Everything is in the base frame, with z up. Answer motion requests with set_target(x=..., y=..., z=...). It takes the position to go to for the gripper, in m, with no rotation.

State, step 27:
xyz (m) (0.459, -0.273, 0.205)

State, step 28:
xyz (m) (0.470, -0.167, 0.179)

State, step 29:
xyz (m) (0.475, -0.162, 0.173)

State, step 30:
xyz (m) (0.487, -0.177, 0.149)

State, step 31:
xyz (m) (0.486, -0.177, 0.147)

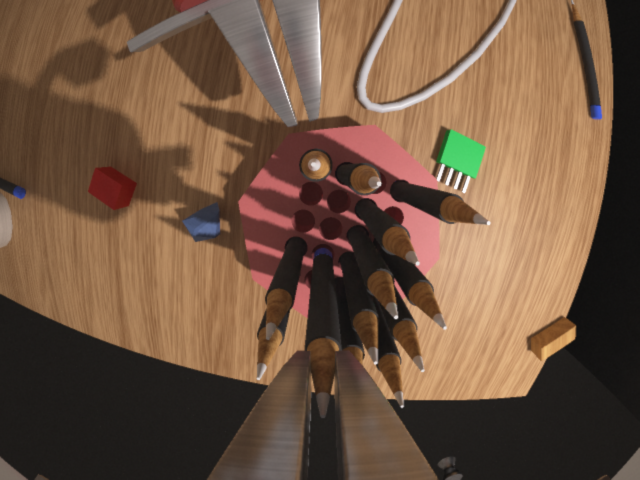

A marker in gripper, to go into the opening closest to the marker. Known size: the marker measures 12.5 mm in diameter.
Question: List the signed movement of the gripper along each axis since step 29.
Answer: (0.011, -0.015, -0.026)
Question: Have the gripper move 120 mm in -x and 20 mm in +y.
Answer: set_target(x=0.366, y=-0.157, z=0.147)
